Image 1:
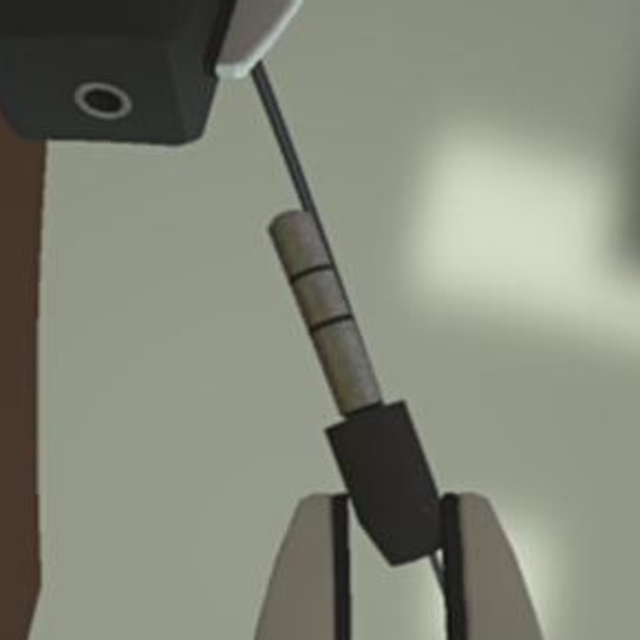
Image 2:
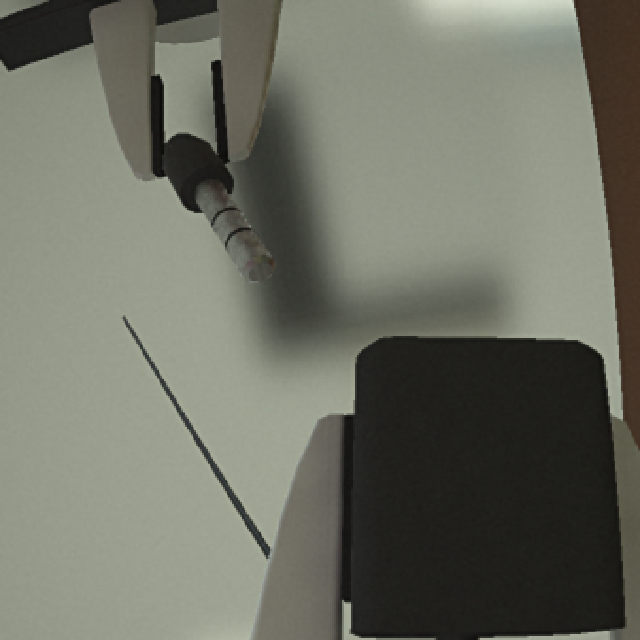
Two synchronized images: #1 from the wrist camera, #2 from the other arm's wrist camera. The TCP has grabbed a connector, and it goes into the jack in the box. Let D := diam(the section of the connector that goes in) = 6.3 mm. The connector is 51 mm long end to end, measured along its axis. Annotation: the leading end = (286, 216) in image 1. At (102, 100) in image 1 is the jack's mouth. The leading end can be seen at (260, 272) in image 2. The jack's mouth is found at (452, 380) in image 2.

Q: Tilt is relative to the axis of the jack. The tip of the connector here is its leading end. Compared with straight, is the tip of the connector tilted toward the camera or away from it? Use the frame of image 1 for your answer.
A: The tip is tilted 3° toward the camera.
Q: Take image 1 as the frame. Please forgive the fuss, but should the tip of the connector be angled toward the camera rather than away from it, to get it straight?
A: No
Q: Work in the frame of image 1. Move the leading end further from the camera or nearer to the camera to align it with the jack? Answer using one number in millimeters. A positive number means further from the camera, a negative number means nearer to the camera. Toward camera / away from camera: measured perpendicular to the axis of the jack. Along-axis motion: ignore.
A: 11.7
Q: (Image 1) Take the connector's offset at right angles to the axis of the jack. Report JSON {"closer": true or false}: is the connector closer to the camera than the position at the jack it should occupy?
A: {"closer": true}
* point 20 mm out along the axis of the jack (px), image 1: (67, 202)
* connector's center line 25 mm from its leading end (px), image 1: (350, 380)
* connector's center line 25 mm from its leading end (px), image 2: (215, 201)
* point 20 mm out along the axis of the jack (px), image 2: (448, 278)
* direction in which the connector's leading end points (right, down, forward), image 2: [0.50, 0.76, -0.41]
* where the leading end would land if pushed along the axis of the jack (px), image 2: (250, 376)
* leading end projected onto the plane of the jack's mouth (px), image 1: (309, 107)
